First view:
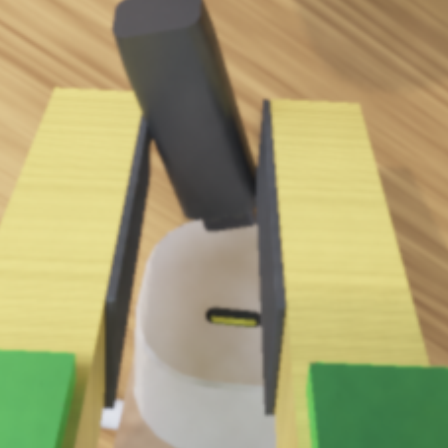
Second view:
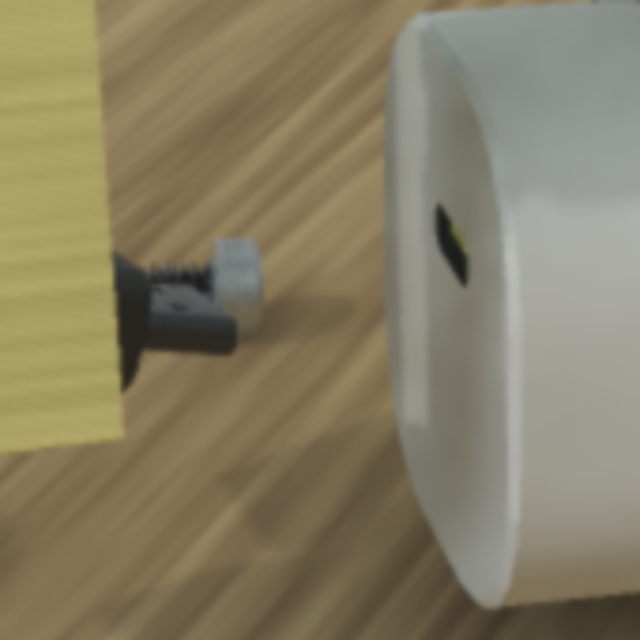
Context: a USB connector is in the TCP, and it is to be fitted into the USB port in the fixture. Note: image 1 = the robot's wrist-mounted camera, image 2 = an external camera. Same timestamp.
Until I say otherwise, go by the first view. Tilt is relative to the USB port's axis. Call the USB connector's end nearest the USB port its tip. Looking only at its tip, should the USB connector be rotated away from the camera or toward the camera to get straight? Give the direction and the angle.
Toward the camera, 15.2°

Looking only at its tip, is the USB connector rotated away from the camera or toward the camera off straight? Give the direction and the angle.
Away from the camera, 15.2°

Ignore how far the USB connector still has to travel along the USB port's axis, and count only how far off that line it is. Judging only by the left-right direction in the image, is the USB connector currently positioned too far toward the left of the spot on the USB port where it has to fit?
Yes

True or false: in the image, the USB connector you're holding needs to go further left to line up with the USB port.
False

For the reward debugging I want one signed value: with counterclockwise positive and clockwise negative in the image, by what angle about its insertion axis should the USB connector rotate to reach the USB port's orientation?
-4.1°

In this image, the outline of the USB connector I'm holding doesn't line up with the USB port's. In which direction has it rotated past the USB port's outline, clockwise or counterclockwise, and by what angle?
Counterclockwise, 4.1°.

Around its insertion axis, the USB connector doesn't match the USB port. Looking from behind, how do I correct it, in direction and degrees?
Clockwise by 4.1°

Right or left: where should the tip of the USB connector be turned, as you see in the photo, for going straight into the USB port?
left

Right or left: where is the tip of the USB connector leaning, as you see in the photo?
right

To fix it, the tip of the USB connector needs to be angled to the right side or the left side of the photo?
It needs to be angled to the left side.

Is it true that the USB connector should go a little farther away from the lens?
No

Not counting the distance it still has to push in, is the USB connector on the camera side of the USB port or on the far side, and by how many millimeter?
On the far side, 3.1 mm.

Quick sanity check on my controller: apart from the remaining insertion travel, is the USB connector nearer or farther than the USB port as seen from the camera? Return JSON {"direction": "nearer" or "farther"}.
{"direction": "farther"}
